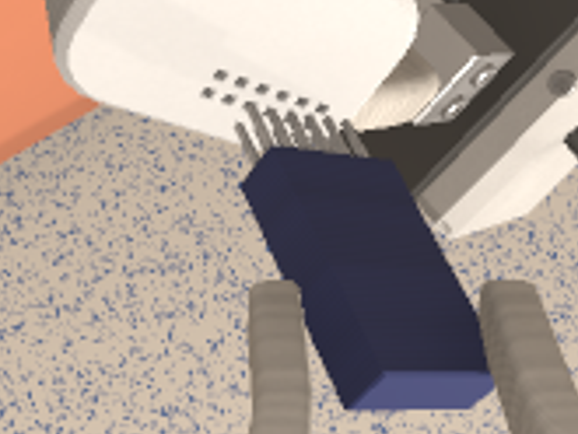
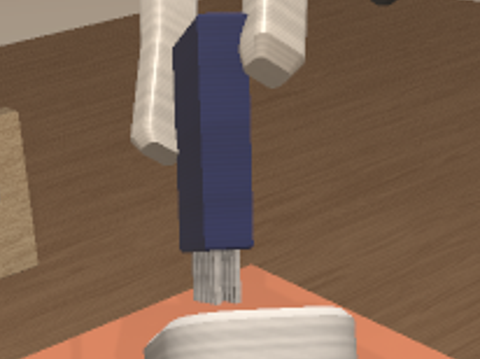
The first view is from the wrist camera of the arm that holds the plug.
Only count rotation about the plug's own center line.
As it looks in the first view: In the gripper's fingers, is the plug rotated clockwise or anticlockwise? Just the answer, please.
Clockwise
